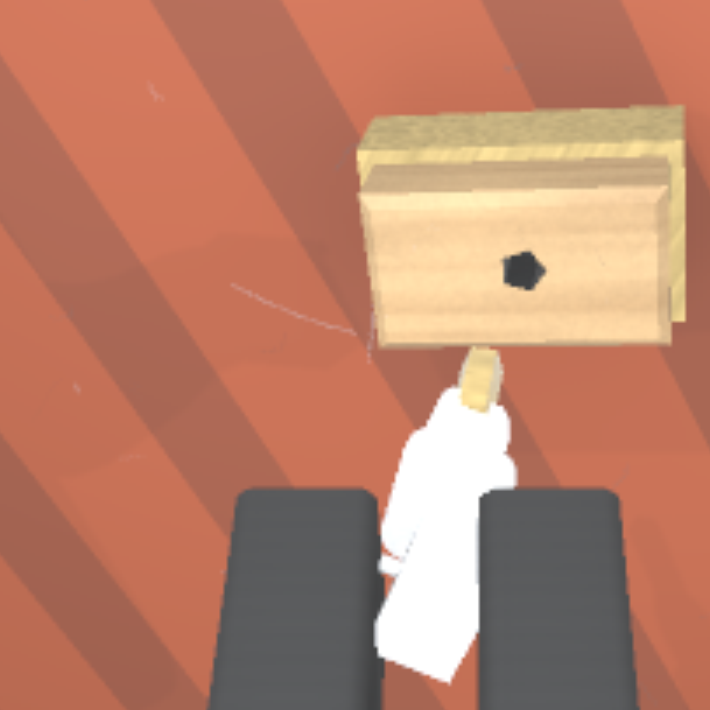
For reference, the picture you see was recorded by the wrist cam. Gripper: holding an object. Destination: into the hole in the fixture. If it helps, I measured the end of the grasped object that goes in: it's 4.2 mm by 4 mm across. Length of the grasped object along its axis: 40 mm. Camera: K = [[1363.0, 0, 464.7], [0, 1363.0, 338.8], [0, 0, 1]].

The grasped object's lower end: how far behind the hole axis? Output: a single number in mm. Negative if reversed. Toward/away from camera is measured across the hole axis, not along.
5.3

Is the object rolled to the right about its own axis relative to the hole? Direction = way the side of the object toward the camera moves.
Yes

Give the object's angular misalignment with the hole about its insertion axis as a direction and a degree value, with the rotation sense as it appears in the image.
clockwise 27 deg

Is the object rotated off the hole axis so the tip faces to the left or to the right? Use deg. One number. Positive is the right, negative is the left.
0
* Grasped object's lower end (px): (483, 362)
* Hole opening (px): (522, 271)
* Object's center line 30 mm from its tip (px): (439, 554)
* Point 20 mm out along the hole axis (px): (502, 370)
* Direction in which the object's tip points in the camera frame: [0.13, -0.50, 0.86]
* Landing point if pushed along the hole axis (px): (495, 310)
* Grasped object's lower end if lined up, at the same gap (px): (512, 321)
